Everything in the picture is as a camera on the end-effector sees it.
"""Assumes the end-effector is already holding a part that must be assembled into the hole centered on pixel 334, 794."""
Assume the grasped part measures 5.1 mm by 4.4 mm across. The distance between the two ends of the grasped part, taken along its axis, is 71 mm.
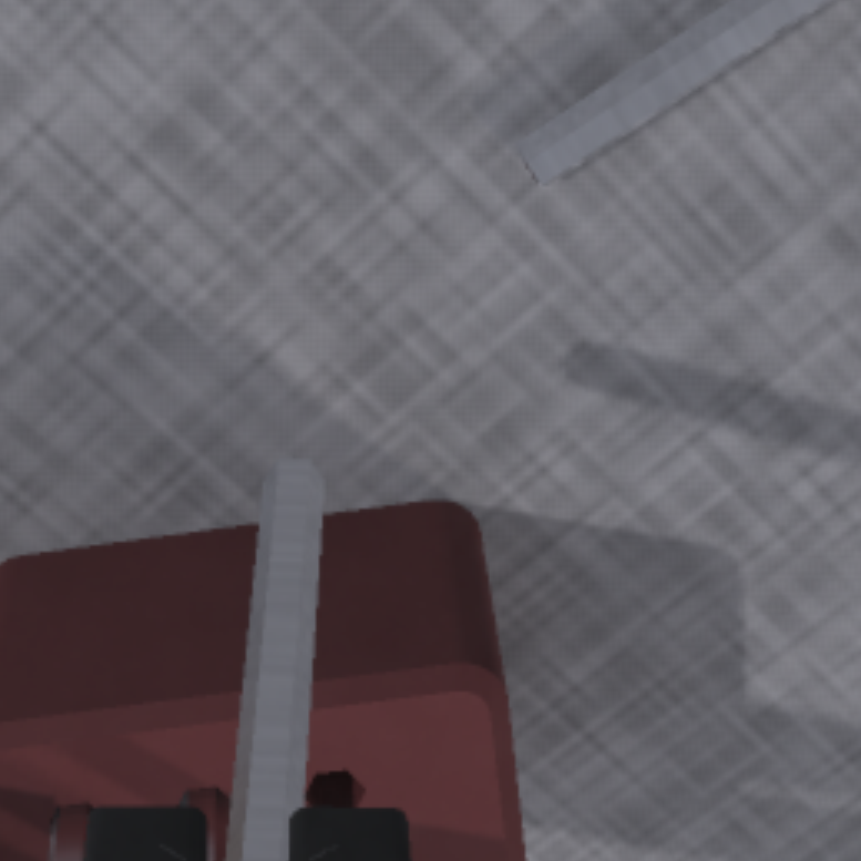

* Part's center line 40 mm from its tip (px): (267, 798)
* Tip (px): (294, 478)
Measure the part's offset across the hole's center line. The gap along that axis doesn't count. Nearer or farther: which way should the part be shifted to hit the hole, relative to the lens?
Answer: Farther
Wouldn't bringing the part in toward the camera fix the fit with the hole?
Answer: No
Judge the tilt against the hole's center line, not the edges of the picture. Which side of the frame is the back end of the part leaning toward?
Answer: Left
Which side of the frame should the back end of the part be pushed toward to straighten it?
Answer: Right
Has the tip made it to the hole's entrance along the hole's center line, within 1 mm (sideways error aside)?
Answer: Yes
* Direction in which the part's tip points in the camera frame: [0.05, -0.65, 0.76]
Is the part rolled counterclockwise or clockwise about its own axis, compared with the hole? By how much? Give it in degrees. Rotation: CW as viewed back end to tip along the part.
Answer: Clockwise, 9 deg
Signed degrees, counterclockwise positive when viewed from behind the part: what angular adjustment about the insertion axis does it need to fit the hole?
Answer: +9
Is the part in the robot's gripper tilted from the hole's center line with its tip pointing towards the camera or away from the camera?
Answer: Towards
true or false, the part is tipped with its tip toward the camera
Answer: true
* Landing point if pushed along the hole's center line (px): (294, 475)
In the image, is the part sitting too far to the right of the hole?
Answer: No
